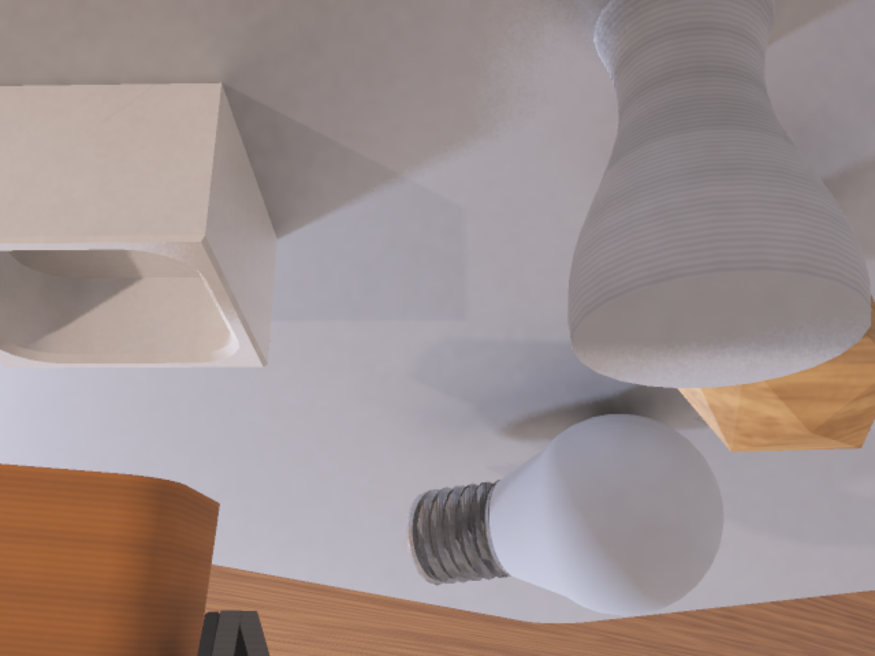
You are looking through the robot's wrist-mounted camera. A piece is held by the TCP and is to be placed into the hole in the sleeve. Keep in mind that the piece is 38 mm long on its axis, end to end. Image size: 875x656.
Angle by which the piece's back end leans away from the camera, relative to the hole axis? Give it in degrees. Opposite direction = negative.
9
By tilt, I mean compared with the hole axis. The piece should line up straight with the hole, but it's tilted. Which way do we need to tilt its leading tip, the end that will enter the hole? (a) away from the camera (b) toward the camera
a
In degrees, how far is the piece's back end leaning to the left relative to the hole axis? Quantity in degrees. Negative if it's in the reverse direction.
2
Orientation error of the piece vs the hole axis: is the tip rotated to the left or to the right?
right
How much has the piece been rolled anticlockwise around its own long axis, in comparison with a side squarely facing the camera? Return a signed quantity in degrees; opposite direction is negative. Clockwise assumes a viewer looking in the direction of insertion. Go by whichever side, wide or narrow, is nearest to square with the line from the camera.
20
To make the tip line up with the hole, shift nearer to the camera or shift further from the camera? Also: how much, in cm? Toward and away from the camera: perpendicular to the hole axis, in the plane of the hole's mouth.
nearer, 0.78 cm
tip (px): (89, 484)
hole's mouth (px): (90, 313)
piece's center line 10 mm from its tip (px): (70, 590)
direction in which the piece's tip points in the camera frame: [0.08, -0.96, 0.27]
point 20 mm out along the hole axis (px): (58, 520)
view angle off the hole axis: 67 deg
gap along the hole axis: 1.46 cm
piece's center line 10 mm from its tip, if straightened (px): (74, 589)
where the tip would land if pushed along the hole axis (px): (109, 346)
